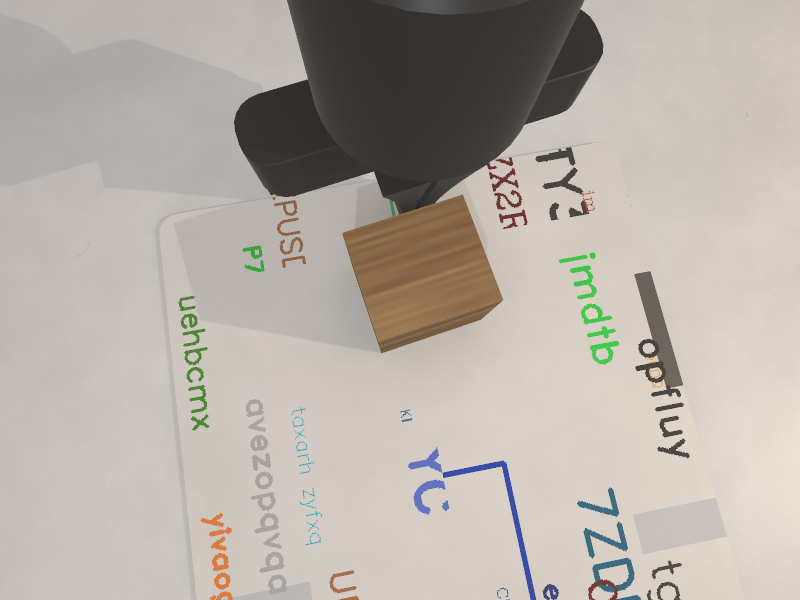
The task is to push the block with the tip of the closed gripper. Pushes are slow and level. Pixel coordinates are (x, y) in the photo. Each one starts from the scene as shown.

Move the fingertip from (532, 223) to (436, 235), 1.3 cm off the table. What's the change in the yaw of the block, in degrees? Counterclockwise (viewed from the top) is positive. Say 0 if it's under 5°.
16

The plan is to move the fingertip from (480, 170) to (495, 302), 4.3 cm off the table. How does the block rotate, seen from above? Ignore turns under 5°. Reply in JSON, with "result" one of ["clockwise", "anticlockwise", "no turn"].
{"result": "clockwise"}

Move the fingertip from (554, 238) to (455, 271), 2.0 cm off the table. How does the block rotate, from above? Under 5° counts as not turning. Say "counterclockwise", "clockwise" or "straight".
straight

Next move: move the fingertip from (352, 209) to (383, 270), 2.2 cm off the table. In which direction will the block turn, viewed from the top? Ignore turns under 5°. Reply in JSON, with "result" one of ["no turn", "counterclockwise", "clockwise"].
{"result": "counterclockwise"}

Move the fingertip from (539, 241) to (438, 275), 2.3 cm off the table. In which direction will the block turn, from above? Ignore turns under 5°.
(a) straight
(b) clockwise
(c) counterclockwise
a

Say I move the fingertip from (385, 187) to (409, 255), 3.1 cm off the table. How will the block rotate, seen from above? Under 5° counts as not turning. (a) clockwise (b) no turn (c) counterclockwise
b

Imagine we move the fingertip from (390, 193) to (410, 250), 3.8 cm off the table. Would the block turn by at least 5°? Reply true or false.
false

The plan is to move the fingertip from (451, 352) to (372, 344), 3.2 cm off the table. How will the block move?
It slides, and turns clockwise by about 20° (seen from above).
